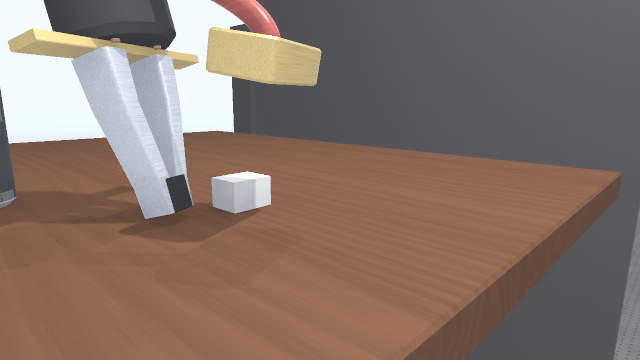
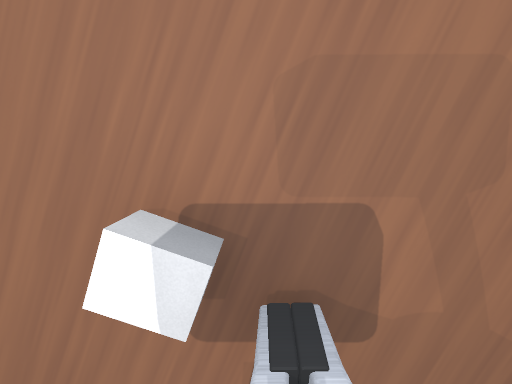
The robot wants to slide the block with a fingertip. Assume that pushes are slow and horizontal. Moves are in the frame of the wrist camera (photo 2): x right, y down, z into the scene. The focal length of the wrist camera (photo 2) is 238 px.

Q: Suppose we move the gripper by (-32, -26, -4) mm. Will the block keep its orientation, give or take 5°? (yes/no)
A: no

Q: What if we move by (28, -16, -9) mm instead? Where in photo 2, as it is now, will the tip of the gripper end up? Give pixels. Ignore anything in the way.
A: (372, 293)
